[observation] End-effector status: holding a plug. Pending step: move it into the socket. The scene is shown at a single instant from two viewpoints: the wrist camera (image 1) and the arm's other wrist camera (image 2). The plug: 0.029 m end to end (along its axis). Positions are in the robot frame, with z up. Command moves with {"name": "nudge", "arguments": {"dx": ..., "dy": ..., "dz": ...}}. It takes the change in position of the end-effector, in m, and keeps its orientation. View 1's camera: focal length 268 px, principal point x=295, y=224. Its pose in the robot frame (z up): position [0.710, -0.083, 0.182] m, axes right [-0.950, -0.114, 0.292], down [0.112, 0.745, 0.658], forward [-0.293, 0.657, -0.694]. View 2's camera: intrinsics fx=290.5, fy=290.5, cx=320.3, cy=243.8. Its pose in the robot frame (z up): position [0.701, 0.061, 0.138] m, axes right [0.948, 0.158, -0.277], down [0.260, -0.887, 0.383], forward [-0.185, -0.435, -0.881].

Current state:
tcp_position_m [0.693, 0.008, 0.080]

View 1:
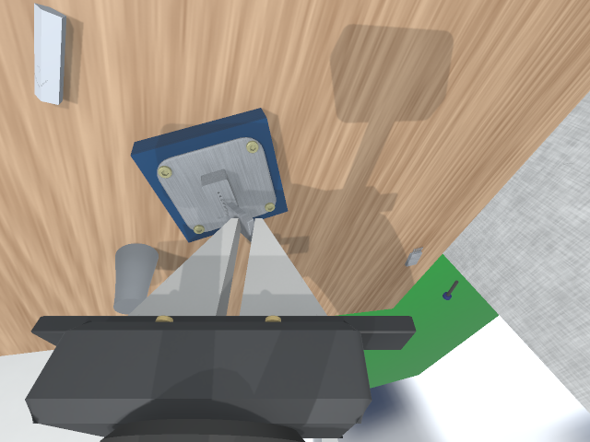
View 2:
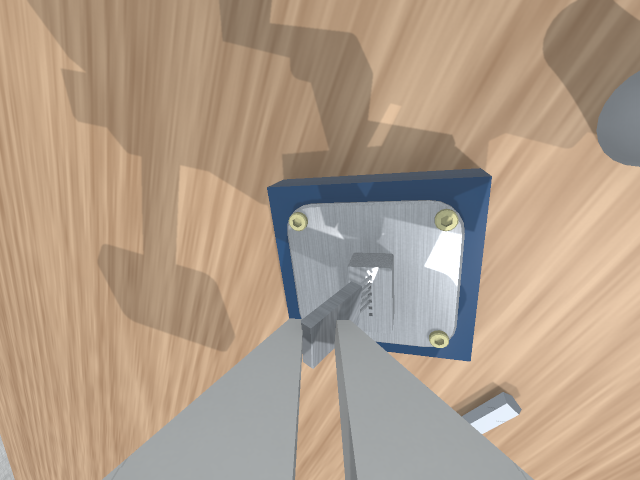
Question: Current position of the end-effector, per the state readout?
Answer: [0.693, 0.008, 0.080]
